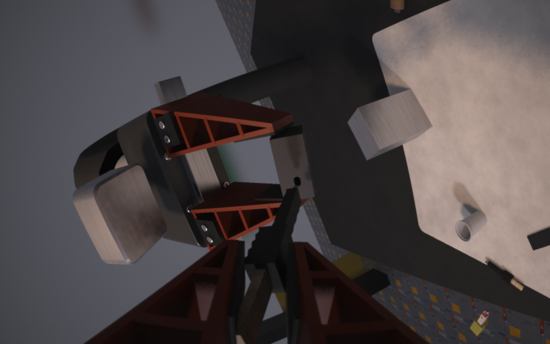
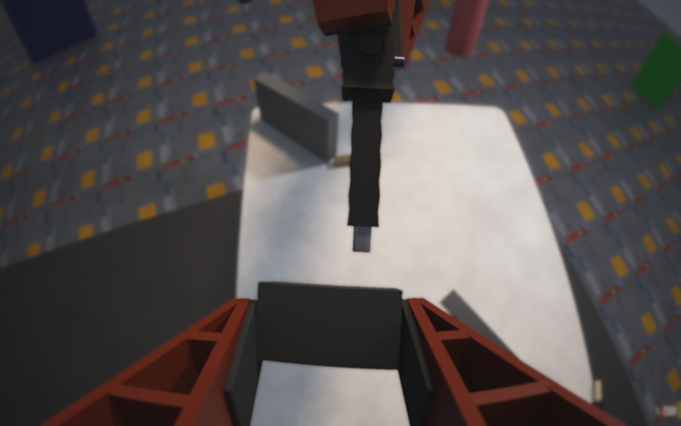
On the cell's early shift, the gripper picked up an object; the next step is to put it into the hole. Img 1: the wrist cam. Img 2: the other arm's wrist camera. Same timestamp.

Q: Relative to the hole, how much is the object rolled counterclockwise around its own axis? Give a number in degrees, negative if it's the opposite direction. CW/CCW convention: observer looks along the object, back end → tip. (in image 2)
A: 3
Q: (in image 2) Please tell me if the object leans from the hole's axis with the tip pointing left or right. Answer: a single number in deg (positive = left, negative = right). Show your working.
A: Tip at (361, 252)
50 mm back along its center line: (368, 37)
If it were straight, that would be at (368, 50)
The difference has a component of 0.1 px left
At about 4.09 px/mm, that's 0.1 / 4.09 = 0.0 mm
Its back end leans asin(0.0 / 50) = 0° that way
=> 0
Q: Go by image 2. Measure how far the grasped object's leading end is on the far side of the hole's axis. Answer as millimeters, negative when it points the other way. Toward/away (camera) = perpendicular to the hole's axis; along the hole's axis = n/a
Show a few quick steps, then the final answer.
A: Image 2: tip at (361, 252), hole at (359, 287)
Image 1: tip at (296, 189), hole at (297, 181)
Let g be the gap along the axis, d the offset away from image 2's camera, and s the offset to the right in image 2
s ≈ 0.1 mm
In image 2 it looks 7.5 mm out along the axis: 1.0 g + 0.03 d = 7.5
In image 1 it looks -0.2 mm across the axis (right is positive): 0.96 d + 0.27 s = -0.2
Solving: g = 7.5 mm, d = -0.2 mm
=> -0.2
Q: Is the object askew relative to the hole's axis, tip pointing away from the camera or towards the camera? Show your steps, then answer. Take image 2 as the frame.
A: Tip at (361, 252)
50 mm back along its center line: (368, 37)
If it were straight, that would be at (368, 50)
The difference has a component of 14.5 px towards the camera
At about 2.31 px/mm, that's 14.5 / 2.31 = 6.3 mm
Its back end leans asin(6.3 / 50) = 7° that way, so its tip points away from the camera
=> Away
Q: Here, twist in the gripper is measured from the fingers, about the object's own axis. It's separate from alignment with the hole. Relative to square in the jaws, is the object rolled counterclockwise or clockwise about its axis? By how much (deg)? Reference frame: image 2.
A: Counterclockwise, 18°
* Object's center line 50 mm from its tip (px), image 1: (266, 275)
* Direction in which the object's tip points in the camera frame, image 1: [0.22, -0.39, 0.89]
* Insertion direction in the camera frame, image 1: [0.10, -0.37, 0.92]
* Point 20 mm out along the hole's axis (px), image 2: (363, 195)
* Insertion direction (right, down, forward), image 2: [-0.05, 0.99, -0.16]
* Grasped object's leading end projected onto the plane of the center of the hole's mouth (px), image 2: (359, 287)
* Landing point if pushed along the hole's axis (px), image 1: (296, 181)
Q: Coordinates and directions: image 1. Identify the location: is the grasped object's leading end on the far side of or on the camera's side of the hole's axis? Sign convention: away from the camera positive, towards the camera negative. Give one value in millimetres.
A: 0.2
